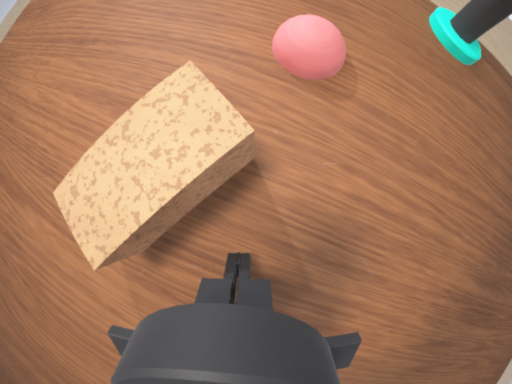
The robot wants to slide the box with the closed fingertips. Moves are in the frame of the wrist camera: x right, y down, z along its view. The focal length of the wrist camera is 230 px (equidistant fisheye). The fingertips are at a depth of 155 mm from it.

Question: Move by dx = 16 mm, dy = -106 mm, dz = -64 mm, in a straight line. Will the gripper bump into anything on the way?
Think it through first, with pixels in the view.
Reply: Path of the gripper's tip: (239, 258) to (265, 59)
Height above the table: 9 mm to 79 mm
After 75 mm, a finger hits the box at (237, 148).
Answer: Yes.

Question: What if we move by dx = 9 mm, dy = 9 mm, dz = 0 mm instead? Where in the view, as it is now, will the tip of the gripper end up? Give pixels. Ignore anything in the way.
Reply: (251, 270)
